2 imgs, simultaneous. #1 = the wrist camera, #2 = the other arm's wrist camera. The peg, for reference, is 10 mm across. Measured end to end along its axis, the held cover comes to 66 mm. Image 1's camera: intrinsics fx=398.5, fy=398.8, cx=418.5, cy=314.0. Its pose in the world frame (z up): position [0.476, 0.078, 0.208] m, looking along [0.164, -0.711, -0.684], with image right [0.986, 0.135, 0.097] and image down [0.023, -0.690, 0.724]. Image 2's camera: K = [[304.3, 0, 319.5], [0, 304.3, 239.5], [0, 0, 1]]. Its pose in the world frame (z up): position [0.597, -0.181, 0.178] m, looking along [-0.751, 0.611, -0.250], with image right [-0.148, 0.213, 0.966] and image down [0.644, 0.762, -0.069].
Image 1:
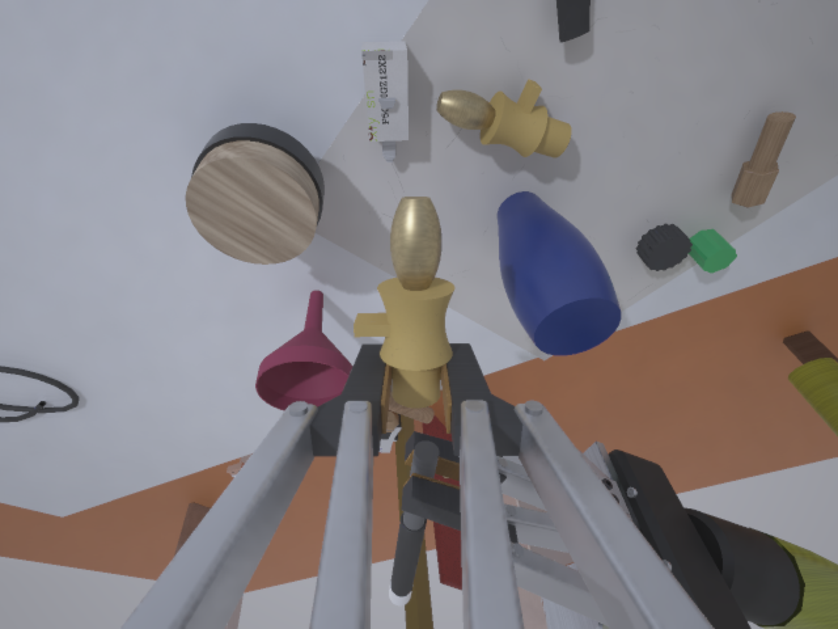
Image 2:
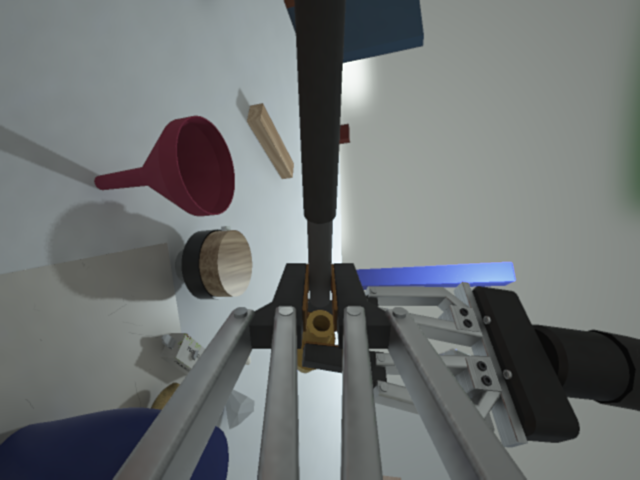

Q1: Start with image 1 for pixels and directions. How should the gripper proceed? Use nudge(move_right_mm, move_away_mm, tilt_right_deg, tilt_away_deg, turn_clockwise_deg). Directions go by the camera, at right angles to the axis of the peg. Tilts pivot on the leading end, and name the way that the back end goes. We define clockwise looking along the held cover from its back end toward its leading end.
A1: nudge(7.3, 1.7, 8, -10, 0)
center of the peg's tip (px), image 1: (426, 451)
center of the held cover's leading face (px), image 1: (416, 394)
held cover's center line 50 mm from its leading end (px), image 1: (416, 254)
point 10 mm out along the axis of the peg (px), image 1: (429, 434)
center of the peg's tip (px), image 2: (319, 298)
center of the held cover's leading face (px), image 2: (321, 323)
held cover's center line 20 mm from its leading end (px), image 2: (315, 338)
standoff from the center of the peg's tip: 30.9 mm
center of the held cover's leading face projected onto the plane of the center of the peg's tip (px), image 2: (321, 286)
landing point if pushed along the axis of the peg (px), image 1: (407, 451)

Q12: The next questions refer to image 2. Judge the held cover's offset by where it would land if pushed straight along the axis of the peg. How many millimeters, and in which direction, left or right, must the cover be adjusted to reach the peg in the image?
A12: 0.8 mm, left

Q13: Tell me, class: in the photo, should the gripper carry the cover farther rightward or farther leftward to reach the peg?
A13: It should carry it farther leftward.
